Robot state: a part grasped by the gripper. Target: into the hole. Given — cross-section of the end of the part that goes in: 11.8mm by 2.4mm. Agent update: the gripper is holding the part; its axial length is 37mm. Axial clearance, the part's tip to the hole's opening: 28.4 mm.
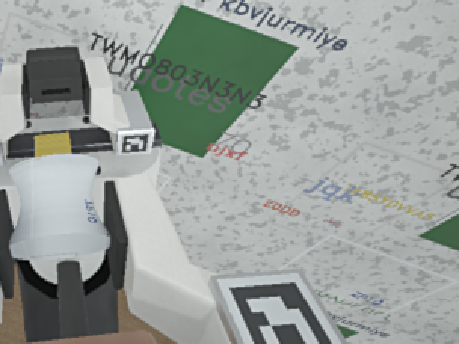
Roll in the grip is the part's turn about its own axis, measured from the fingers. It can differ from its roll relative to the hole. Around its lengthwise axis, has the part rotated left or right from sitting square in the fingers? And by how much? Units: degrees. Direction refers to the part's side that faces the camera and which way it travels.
Left, 3°
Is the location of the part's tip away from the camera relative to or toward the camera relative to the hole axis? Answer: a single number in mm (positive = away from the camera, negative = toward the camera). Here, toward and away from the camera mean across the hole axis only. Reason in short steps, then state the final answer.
Tip at (52, 136), hole at (56, 91)
Gap along the axis ≈ 28.4 mm
Pushed straight in, it lands at (48, 85)
Its miss has a component of 6.5 px toward the camera
Scale that way ≈ 1.92 px/mm
Offset = 6.5 / 1.92 = 3.4 mm
So: -3.4
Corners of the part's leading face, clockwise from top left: (35, 135), (68, 132), (68, 136), (36, 140)
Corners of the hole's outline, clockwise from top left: (41, 89), (70, 87), (70, 92), (41, 94)
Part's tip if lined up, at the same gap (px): (61, 142)
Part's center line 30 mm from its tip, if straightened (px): (58, 219)
